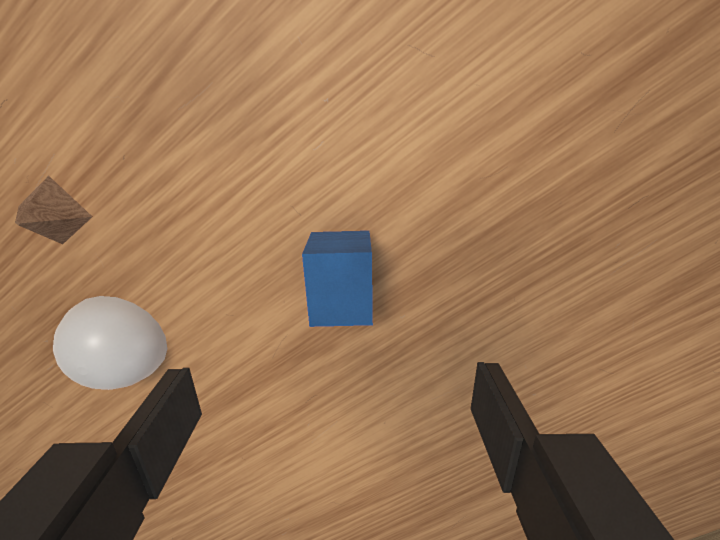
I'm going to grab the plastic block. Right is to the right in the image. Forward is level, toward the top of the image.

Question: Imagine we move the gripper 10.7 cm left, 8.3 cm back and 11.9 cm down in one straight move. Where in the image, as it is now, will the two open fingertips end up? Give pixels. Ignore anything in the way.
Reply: (144, 362) and (272, 360)

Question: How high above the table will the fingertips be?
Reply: 0.5 cm

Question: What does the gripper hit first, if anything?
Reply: The dome

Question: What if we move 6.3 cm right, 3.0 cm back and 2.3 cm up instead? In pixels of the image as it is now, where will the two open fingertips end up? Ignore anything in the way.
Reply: (374, 511) and (673, 506)

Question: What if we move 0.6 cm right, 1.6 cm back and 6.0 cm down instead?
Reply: (260, 332) and (445, 329)
